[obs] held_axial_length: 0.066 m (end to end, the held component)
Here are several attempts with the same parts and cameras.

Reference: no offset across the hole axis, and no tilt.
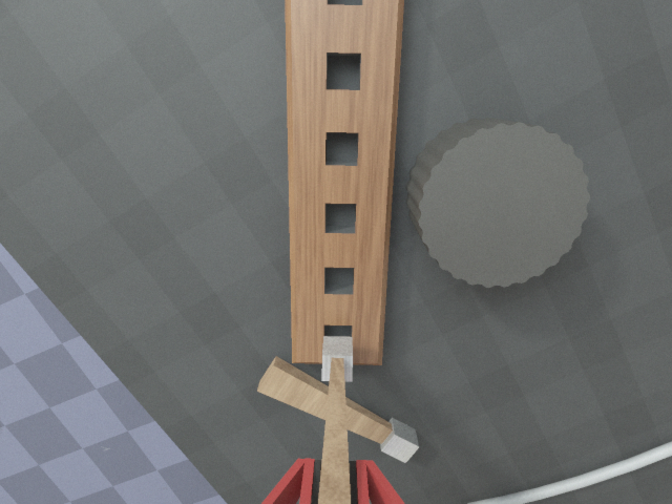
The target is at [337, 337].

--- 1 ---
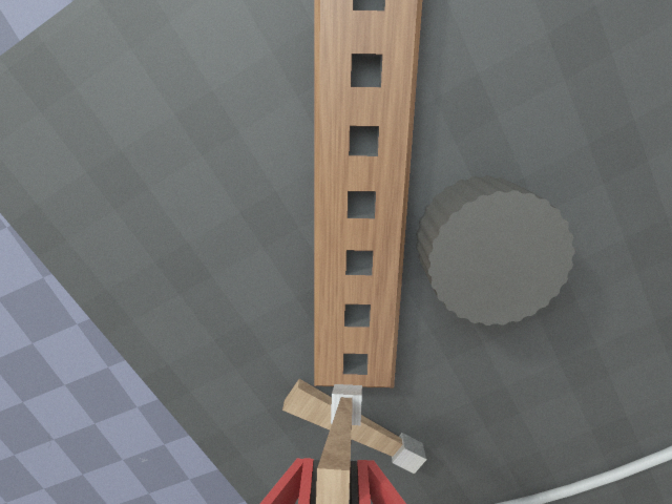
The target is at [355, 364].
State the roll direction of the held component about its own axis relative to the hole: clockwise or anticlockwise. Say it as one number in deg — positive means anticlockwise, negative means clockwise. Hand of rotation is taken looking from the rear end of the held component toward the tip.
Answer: 0.0
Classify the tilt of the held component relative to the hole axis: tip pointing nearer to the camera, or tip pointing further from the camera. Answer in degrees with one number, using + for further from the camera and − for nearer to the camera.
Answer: 21.1
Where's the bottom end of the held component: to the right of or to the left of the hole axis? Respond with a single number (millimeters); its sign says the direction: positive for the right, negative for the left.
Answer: -3.2
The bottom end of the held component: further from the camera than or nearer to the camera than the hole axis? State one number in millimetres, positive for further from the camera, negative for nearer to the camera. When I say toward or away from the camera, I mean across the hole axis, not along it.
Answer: -2.8
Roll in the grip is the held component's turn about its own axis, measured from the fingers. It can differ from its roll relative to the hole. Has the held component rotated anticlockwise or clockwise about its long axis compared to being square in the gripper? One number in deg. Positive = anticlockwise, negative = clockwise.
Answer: -0.7
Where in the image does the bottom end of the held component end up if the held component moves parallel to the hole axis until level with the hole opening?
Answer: [347, 358]
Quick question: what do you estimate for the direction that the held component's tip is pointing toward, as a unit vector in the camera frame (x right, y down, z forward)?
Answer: [0.07, 0.02, 1.00]

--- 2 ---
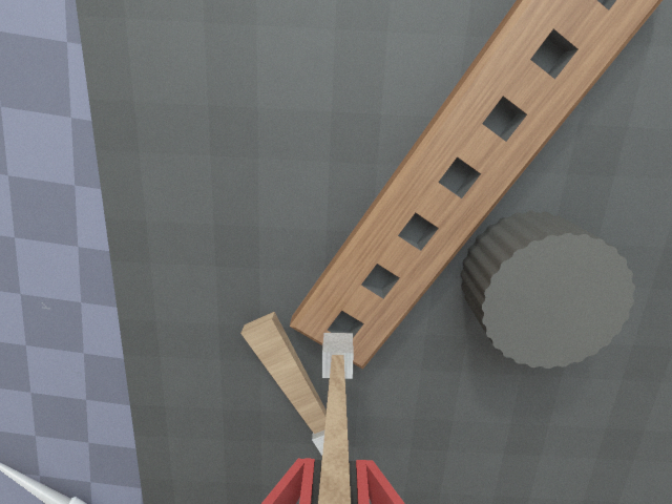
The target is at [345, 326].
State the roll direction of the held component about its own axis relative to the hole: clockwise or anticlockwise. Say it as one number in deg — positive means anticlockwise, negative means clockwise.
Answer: 32.7
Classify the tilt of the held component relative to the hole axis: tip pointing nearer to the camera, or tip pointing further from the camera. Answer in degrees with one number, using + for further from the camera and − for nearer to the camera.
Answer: -1.7
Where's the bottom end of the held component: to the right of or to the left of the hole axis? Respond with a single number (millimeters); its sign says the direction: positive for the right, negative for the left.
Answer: -2.5
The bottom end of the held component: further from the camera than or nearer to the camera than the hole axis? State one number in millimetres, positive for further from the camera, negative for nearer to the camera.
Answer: -0.2
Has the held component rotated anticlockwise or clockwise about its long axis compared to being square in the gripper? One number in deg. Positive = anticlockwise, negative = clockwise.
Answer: 0.0
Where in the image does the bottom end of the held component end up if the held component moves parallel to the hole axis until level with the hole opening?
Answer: [338, 326]
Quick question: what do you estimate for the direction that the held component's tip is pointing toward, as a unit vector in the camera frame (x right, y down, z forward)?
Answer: [0.02, -0.36, 0.93]

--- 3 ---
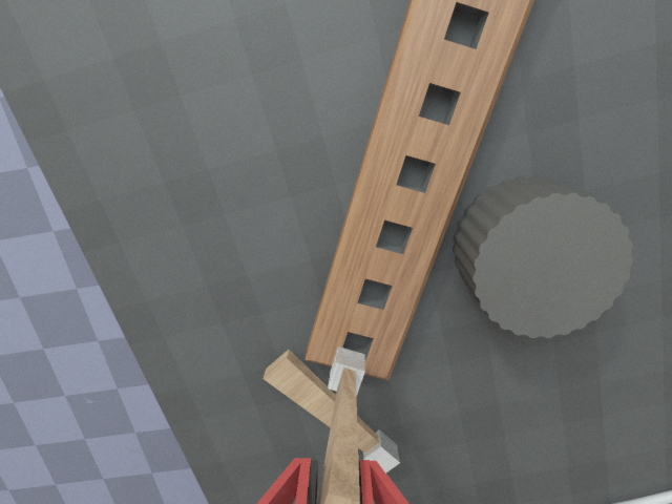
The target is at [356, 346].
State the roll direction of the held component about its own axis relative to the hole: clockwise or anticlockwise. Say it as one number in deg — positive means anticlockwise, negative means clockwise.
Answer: -0.1
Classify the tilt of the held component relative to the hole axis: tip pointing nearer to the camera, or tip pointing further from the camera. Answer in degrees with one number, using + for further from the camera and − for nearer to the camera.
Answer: 6.5
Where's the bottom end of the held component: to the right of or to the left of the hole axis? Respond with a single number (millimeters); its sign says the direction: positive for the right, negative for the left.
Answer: -3.4
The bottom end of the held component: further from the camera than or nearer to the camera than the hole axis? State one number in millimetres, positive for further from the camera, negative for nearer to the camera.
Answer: -0.7
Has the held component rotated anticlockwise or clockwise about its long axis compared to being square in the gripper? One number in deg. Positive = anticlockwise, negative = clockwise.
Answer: -14.8
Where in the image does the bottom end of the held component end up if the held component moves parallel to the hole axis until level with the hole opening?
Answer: [347, 344]
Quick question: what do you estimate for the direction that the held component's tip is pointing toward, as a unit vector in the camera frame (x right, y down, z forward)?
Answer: [0.06, -0.24, 0.97]

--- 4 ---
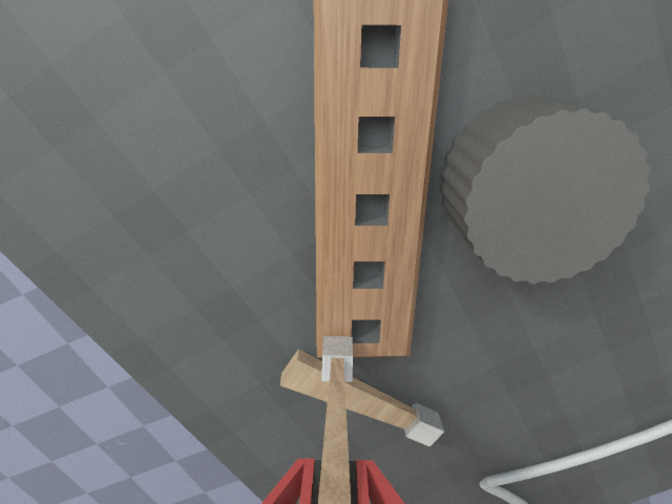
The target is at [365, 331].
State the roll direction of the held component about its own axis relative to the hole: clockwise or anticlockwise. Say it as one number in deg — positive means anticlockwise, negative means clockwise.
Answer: -0.4
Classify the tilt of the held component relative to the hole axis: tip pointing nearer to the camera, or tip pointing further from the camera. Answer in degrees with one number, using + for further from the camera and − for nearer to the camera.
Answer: 6.6
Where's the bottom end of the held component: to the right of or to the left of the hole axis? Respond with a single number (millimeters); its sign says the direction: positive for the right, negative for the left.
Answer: -10.0
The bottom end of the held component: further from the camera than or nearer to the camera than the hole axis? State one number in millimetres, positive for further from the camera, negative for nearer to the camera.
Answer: 4.3
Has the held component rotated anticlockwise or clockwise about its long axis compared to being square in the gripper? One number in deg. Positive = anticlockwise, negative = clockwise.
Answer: 0.0
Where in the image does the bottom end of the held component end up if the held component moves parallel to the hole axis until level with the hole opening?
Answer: [337, 345]
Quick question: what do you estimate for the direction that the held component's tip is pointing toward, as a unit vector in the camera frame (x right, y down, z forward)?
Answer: [0.02, -0.34, 0.94]

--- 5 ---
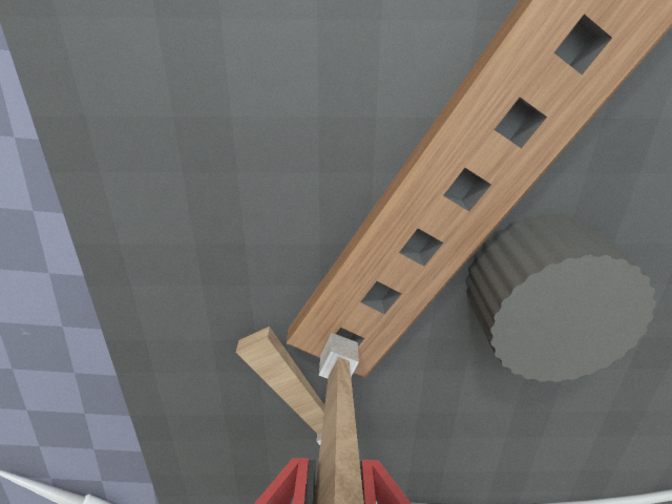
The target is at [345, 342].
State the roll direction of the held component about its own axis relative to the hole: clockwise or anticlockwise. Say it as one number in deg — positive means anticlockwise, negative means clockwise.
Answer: 8.1
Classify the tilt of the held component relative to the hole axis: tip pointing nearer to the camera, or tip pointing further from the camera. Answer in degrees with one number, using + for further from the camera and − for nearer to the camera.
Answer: 10.0
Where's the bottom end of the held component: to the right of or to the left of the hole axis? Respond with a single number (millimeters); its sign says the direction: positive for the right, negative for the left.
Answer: -2.3
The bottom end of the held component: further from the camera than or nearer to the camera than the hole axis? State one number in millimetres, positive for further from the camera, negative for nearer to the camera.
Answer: -0.4
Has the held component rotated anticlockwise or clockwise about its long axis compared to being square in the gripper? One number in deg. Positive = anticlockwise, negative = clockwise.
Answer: -22.2
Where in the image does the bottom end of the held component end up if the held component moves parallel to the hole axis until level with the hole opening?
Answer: [338, 341]
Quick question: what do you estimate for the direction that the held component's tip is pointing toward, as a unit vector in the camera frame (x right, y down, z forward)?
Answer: [0.02, -0.34, 0.94]

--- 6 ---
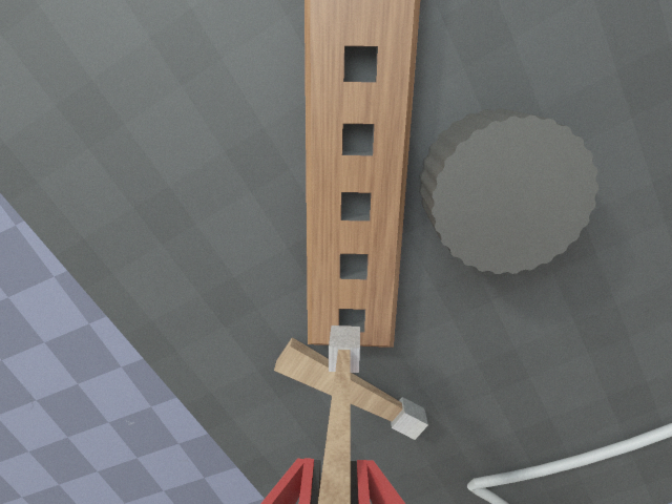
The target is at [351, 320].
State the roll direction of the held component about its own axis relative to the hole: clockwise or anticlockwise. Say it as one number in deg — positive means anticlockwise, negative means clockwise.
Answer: 0.0
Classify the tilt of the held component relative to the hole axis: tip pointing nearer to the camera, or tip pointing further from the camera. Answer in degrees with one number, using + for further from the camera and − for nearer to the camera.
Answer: -2.9
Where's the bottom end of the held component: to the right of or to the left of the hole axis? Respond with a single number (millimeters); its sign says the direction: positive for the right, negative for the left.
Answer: -2.2
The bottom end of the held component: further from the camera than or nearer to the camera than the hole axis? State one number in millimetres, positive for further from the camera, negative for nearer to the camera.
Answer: -2.7
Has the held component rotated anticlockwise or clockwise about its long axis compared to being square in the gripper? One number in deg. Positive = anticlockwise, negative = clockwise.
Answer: 0.1
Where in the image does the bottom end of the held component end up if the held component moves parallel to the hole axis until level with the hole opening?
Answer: [345, 314]
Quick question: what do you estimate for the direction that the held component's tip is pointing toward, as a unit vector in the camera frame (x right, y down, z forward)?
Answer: [0.06, -0.42, 0.91]
